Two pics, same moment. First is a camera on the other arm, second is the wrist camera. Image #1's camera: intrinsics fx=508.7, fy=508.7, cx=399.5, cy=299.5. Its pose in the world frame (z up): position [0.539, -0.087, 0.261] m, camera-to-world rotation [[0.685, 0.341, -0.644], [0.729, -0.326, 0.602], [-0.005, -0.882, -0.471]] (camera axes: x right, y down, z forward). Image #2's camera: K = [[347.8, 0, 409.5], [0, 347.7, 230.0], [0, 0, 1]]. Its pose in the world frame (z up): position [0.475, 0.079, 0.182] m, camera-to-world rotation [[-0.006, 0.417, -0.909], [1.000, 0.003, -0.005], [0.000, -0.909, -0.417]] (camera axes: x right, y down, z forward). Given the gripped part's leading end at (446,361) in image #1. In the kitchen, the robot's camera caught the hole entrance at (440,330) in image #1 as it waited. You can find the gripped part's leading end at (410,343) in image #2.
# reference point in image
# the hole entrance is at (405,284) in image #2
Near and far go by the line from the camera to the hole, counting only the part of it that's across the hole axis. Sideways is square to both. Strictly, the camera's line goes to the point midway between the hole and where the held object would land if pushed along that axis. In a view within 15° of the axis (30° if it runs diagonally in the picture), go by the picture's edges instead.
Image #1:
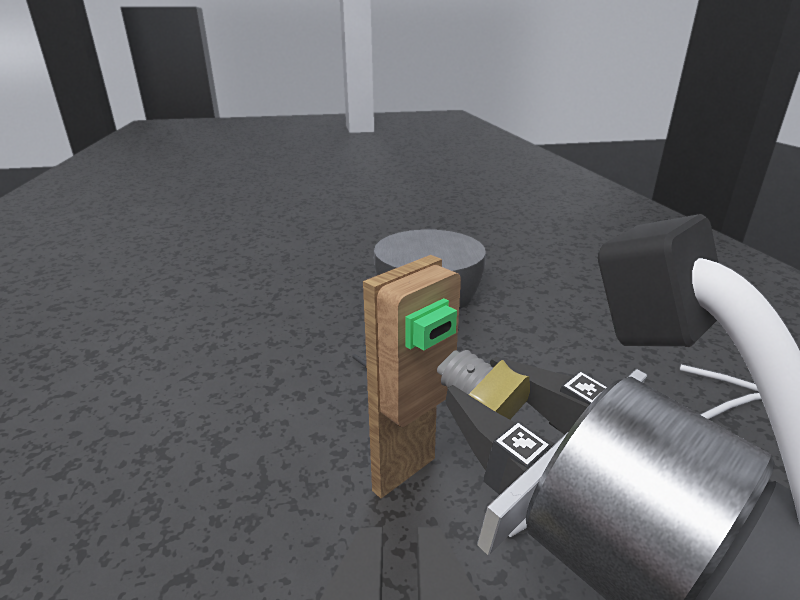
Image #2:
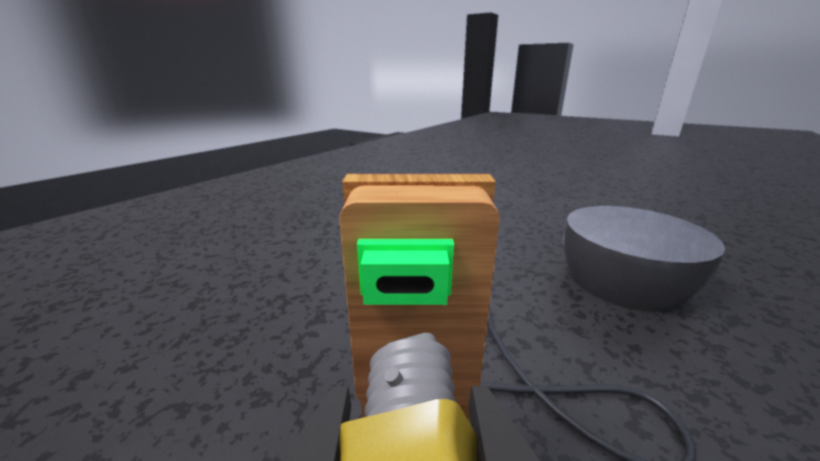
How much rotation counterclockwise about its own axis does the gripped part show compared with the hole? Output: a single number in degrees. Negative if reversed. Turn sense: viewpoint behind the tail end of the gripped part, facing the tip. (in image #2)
23
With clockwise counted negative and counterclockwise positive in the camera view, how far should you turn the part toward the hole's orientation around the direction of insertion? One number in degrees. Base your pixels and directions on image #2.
-23°
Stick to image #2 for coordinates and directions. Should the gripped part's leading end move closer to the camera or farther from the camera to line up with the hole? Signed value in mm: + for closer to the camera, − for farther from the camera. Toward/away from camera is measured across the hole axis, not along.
17.7
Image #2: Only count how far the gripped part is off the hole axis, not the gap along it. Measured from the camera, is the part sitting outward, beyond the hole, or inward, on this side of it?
Outward
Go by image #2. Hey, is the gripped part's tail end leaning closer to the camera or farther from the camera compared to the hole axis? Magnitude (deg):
Farther, 7°
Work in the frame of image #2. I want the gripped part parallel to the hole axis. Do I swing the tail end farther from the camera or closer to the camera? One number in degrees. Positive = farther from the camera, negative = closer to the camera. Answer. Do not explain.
-7
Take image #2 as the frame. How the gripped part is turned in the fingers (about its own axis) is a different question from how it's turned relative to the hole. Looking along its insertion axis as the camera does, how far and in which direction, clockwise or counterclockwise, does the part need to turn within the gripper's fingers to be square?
It needs to turn 23° clockwise in the fingers.
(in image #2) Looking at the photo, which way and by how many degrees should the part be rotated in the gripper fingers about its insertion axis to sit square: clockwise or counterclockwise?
clockwise, 23°
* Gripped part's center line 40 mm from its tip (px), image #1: (509,404)
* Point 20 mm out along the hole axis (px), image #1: (471,346)
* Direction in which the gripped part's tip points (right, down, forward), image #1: [-0.68, -0.44, 0.58]
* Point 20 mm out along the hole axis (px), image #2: (403,334)
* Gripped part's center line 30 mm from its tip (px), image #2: (410,454)
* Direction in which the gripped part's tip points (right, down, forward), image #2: [0.00, -0.52, 0.85]
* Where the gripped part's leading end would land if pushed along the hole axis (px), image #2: (410,334)
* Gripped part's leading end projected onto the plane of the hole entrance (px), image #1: (441,358)
